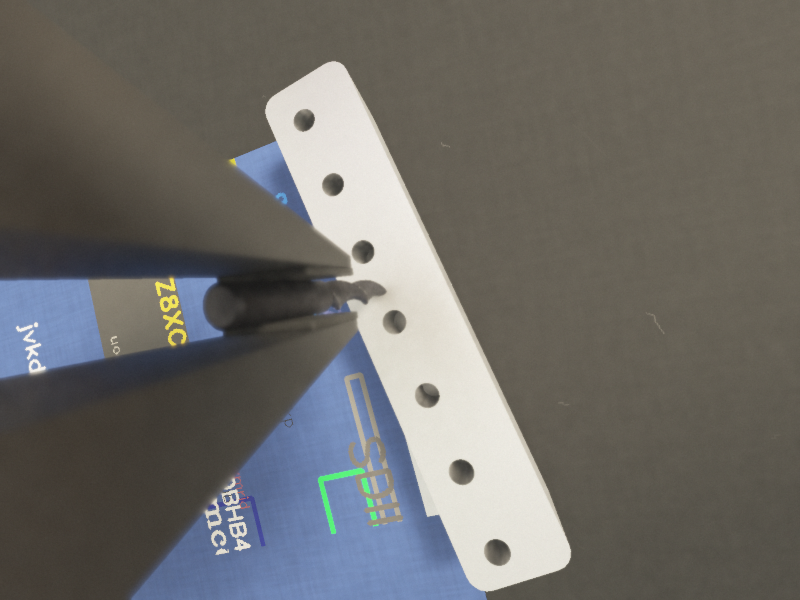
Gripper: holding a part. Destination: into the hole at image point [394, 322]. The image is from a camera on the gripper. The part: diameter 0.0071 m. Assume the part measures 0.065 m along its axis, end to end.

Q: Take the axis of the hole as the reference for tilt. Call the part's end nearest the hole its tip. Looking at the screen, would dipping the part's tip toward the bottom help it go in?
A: Yes

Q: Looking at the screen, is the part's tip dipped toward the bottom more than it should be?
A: No

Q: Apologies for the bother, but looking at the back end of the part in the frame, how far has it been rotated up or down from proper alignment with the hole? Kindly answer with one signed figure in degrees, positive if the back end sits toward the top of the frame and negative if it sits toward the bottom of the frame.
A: -4°

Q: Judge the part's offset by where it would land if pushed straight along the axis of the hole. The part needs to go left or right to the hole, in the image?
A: Right

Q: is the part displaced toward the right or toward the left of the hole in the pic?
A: toward the left

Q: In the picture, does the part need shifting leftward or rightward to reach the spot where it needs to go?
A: It needs shifting rightward.

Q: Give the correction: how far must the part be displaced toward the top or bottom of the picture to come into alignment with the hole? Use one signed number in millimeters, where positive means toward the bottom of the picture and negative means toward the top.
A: +9.4 mm

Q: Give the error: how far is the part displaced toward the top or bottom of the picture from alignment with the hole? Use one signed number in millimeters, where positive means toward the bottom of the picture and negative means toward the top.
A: -9.4 mm

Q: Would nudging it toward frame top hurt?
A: Yes

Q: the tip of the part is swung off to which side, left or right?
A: right

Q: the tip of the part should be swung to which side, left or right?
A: left
